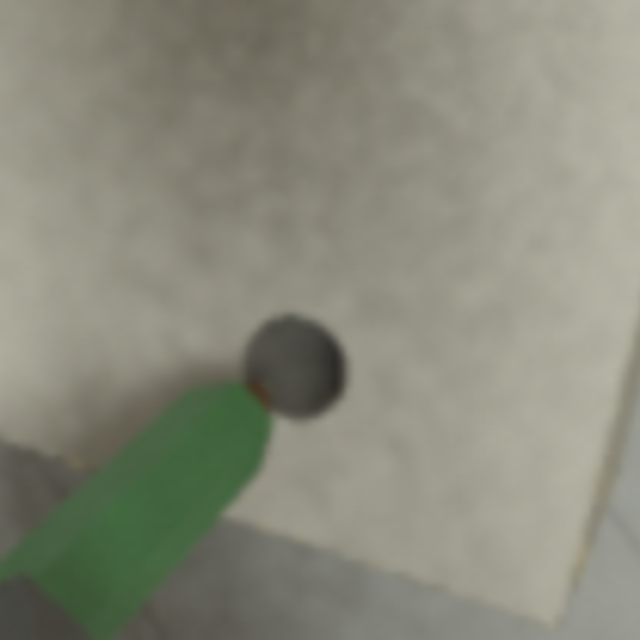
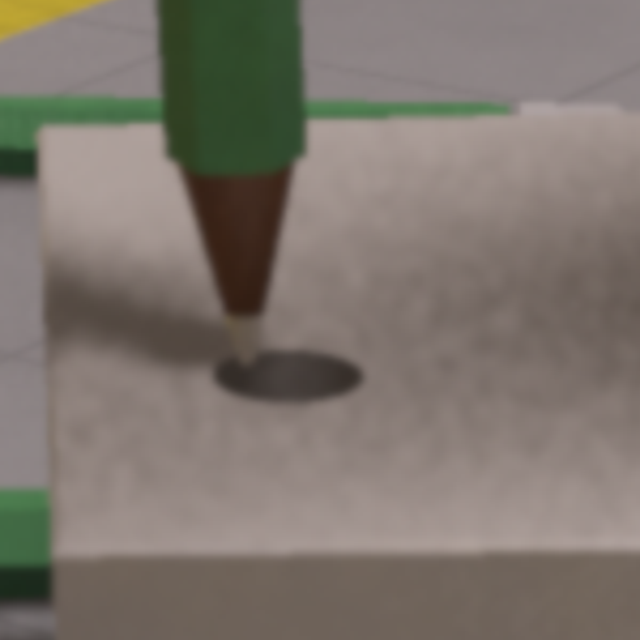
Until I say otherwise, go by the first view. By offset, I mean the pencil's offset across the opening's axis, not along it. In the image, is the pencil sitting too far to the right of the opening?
No
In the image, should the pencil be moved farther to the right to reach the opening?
Yes
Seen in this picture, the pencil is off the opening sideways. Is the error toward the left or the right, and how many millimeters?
Toward the left, 2.1 mm
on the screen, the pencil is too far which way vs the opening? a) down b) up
a
